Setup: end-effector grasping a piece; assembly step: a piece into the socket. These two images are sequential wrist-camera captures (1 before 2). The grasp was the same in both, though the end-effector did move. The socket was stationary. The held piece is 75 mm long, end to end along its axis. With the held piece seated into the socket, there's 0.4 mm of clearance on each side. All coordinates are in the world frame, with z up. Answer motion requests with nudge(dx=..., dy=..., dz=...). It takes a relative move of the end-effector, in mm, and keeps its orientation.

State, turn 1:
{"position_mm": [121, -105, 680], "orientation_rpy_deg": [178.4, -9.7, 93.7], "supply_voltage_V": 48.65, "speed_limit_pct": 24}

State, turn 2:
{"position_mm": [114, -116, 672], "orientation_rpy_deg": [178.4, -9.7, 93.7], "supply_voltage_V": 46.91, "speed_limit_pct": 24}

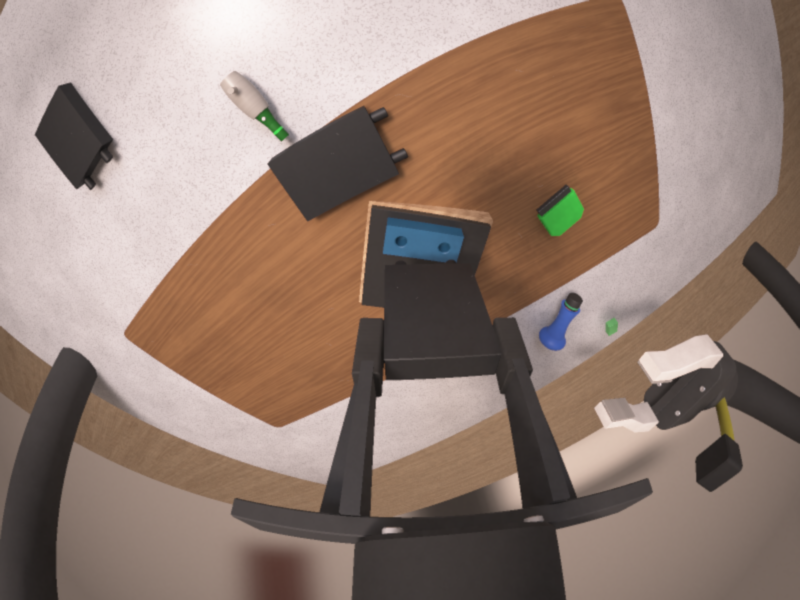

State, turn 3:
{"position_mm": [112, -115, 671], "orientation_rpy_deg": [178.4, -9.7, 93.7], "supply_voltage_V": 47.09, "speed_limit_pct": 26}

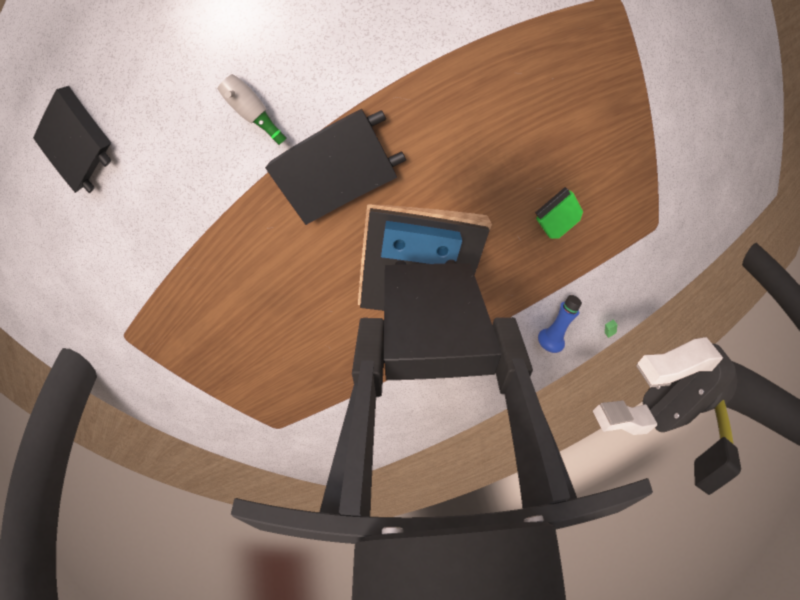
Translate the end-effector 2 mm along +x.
nudge(dx=2, dy=0, dz=0)

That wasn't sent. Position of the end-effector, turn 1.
[121, -105, 680]
